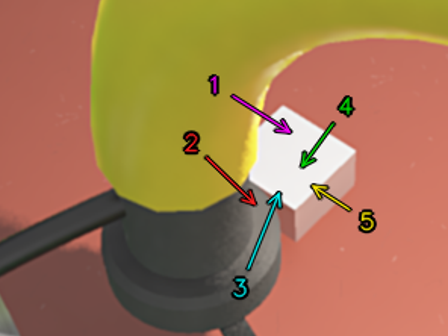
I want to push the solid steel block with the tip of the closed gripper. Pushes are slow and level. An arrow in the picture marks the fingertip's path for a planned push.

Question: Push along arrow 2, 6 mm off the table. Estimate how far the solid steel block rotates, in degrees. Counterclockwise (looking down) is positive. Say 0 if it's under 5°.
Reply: 35
